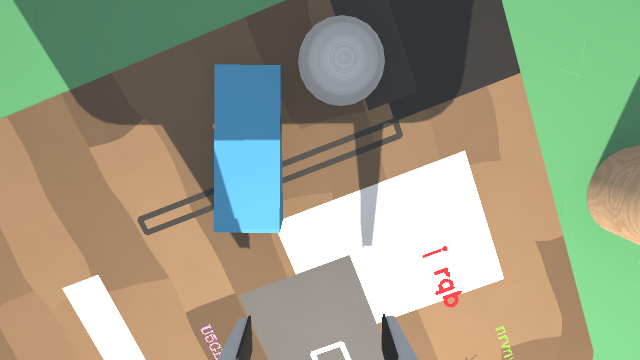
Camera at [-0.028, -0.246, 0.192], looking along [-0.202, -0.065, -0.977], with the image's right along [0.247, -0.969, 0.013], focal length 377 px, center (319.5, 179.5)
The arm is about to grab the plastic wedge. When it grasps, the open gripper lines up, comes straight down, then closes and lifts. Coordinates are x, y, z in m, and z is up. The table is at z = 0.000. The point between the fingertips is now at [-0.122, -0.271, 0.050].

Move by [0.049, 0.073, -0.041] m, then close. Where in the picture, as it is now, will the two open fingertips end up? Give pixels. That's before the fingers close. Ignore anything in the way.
[140, 164] and [253, 163]

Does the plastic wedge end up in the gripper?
No.

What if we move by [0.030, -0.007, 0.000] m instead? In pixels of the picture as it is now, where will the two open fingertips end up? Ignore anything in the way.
[283, 271] and [418, 270]

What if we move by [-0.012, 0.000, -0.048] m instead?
[261, 299] and [360, 298]

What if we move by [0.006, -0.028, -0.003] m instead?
[320, 330] and [447, 328]

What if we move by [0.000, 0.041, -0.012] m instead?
[167, 297] and [290, 295]

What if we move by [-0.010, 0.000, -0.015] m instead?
[252, 330] and [370, 329]

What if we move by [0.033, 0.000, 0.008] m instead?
[266, 271] and [408, 270]
